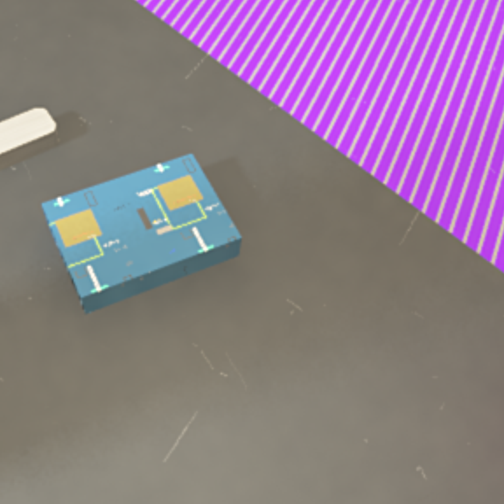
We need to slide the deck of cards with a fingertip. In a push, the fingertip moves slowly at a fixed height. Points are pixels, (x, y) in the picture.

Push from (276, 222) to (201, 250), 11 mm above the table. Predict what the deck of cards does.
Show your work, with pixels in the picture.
In the picture, it goes mostly left.
The center of mass is at (141, 230).
The push's line passes below the center of mass.
Pushing left, below the center of mass, turns it clockwise.
Answer: It slides, and turns clockwise by about 15° (seen from above).
